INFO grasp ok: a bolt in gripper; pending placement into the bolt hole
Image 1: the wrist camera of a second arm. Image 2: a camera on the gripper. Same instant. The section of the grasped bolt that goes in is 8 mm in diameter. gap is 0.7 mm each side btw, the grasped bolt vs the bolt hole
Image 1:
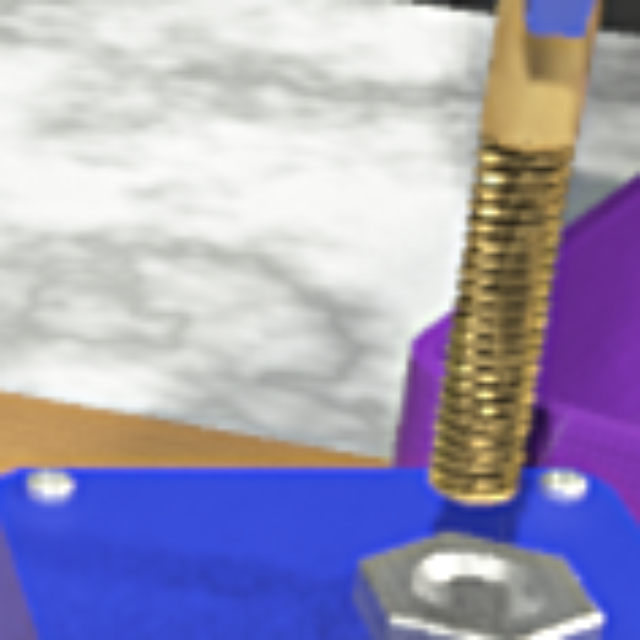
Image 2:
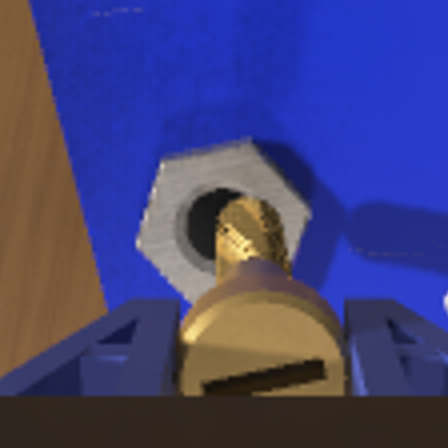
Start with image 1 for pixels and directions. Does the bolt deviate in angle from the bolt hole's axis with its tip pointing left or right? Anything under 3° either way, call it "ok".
ok
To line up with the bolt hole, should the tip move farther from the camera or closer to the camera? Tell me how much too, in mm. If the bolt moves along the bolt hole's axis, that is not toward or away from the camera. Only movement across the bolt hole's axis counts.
Closer, 2.9 mm
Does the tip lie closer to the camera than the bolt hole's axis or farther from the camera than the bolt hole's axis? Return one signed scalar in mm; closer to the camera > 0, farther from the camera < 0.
-2.9
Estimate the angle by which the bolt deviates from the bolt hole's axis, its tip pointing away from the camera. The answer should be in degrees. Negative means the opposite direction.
-1.6
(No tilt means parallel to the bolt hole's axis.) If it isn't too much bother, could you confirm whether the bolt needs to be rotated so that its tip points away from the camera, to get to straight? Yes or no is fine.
Yes
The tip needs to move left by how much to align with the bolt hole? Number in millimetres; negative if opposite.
-2.3
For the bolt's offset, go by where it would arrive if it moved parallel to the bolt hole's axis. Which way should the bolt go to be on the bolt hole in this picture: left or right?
right
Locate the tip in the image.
[471, 486]
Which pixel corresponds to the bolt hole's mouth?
[480, 586]
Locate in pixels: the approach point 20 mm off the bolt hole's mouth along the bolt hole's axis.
[524, 355]
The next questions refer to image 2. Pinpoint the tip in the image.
[249, 229]
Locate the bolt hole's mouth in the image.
[223, 228]
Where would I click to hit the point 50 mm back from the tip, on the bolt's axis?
[262, 364]
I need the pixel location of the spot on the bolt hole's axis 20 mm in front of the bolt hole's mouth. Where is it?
[219, 274]
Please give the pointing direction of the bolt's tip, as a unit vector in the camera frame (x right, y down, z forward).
[-0.03, -0.29, 0.96]
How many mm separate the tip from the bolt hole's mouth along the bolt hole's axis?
7.4 mm
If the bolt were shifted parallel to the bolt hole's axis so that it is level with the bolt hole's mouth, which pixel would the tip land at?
[249, 213]
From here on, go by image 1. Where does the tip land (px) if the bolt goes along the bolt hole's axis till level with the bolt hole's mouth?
[456, 567]
